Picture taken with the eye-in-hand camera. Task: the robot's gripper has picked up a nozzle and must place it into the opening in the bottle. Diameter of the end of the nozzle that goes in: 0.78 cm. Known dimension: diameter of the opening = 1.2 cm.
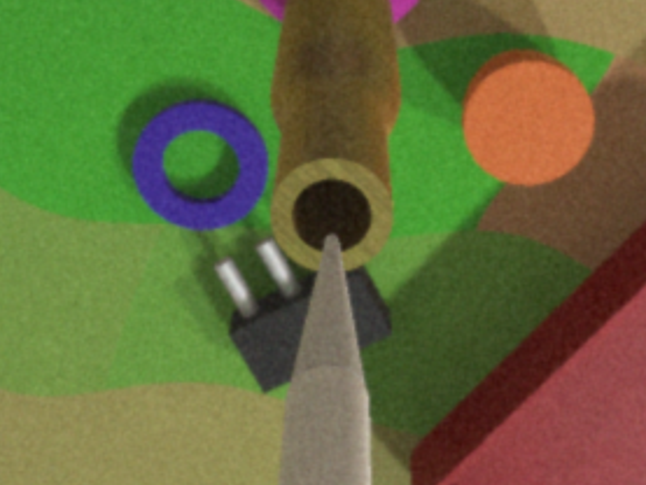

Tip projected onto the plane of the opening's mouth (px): (334, 153)
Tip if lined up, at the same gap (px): (328, 312)
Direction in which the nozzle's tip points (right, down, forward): [0.00, -0.31, 0.95]
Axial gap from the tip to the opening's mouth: 32.1 mm
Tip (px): (332, 240)
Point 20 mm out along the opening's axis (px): (329, 272)
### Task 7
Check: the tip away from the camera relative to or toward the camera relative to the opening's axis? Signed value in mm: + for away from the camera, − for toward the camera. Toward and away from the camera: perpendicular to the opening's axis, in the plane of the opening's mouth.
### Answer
-9.9
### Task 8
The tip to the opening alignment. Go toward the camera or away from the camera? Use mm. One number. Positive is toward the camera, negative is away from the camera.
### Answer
-9.9
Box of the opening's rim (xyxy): [291, 178, 371, 252]
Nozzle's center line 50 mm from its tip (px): (325, 454)
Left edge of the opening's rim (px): (291, 215)
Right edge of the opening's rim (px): (371, 217)
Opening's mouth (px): (331, 216)
